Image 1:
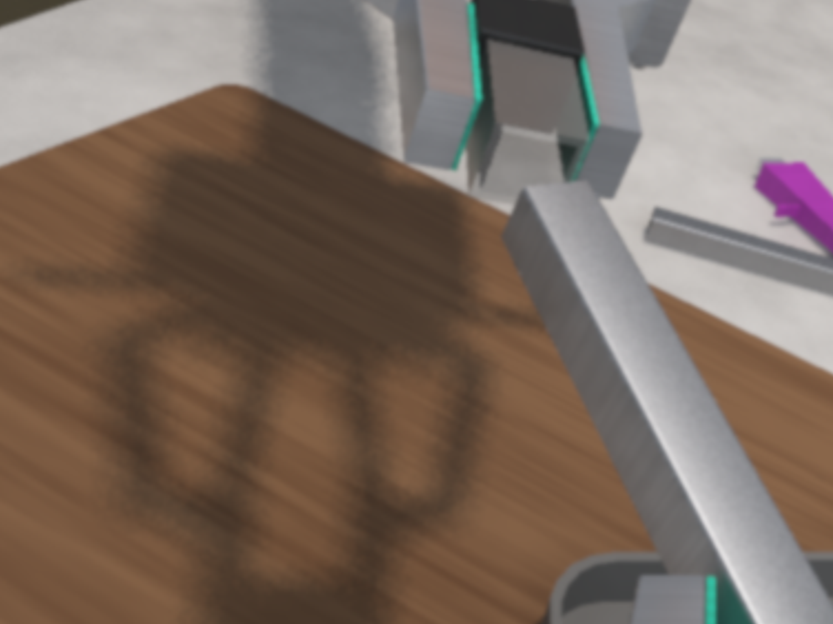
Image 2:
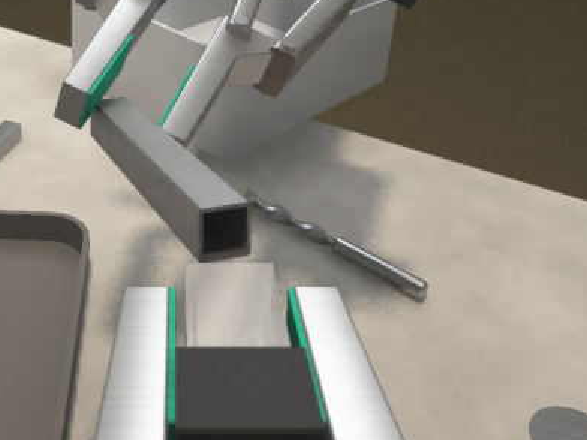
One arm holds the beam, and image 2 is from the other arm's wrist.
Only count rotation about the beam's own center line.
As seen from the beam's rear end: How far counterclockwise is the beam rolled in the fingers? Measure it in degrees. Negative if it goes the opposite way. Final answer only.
-27

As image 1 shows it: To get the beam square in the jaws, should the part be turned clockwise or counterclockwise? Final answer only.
Counterclockwise
